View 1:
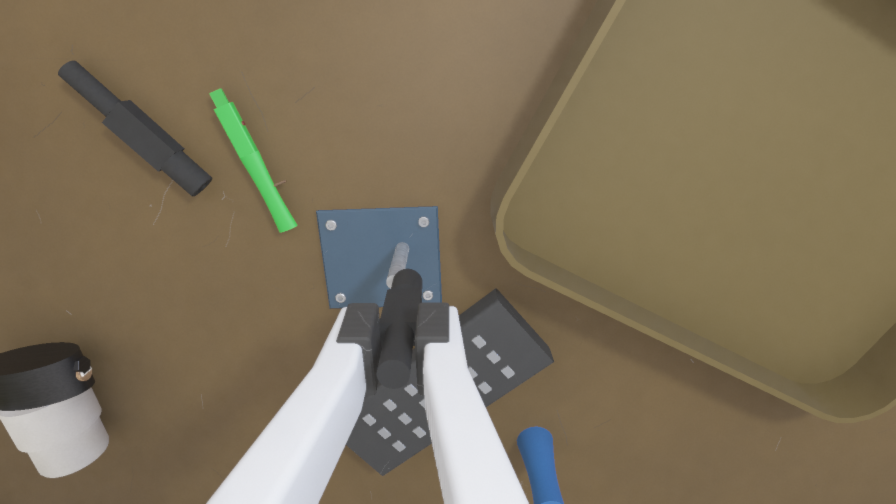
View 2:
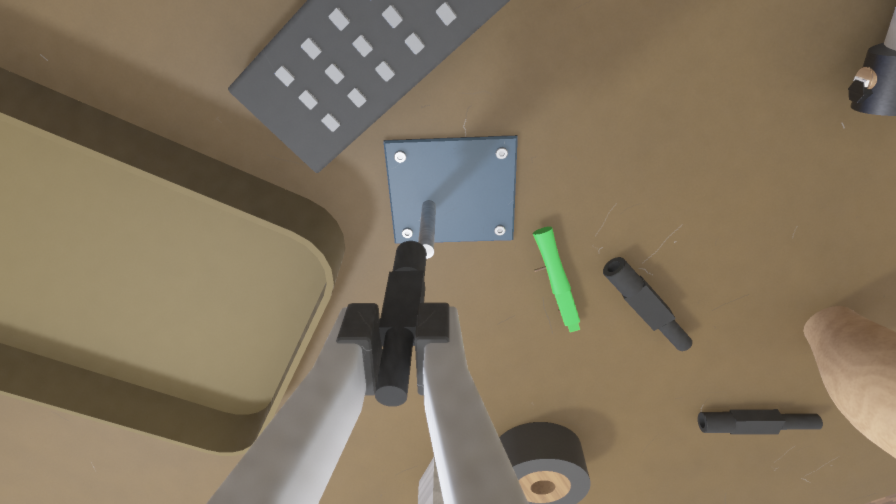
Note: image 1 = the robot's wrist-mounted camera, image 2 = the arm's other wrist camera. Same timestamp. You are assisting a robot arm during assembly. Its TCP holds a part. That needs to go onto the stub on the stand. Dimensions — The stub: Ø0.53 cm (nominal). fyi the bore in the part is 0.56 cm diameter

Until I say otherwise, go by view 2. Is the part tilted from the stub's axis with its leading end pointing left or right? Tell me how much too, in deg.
right, 1°

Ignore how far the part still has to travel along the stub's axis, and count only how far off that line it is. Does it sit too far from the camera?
Yes.

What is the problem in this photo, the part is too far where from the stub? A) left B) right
A

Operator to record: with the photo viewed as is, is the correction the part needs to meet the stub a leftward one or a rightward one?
Rightward

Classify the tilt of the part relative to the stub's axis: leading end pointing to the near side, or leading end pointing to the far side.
near side

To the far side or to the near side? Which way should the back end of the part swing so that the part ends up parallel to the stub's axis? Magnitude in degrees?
near side, 4°
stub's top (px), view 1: [394, 282]
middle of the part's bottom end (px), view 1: [407, 282]
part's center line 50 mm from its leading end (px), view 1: [395, 360]
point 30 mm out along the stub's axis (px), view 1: [383, 328]
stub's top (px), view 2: [425, 251]
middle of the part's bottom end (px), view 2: [411, 252]
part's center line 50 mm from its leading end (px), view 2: [393, 375]
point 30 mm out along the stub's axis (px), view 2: [421, 311]
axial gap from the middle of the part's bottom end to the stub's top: 0 mm
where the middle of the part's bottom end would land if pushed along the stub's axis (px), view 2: [411, 252]
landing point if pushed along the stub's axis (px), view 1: [407, 281]
